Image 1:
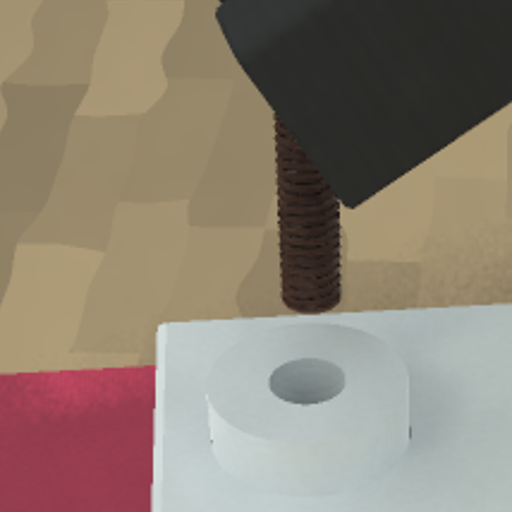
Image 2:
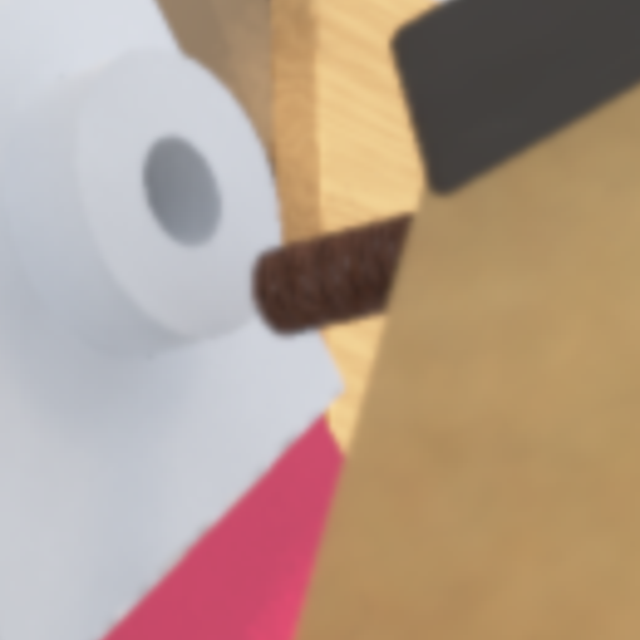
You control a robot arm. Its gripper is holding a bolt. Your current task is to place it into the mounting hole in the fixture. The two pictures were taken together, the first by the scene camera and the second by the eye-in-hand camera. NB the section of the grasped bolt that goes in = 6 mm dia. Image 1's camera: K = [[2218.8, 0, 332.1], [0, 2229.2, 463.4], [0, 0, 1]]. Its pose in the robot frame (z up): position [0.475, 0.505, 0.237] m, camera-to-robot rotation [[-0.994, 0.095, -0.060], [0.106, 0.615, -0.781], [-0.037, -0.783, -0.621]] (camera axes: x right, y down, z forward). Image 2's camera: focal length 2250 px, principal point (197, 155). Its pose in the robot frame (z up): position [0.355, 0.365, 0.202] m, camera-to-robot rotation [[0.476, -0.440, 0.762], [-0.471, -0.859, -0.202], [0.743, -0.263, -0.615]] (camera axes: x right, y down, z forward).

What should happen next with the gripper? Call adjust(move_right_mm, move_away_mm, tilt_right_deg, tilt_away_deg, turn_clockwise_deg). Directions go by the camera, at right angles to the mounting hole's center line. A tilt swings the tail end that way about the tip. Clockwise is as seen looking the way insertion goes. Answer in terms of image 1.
adjust(-0.8, -8.1, -1, -2, 0)
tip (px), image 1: (311, 299)
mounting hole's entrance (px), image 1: (307, 381)
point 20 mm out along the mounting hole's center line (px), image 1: (297, 201)
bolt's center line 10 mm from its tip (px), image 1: (308, 209)
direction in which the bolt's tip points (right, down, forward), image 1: [0.02, 0.80, 0.60]
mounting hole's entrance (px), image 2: (182, 191)
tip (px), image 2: (277, 293)
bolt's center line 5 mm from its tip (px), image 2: (339, 277)
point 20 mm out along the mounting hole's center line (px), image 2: (434, 105)
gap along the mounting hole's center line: 3.9 mm
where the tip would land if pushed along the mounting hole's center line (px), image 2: (231, 306)
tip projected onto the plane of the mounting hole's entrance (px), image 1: (313, 332)
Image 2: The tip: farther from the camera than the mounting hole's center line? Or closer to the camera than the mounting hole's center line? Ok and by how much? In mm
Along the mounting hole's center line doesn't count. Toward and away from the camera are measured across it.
farther, 1.2 mm
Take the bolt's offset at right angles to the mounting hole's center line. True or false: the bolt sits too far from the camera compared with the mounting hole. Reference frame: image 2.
True
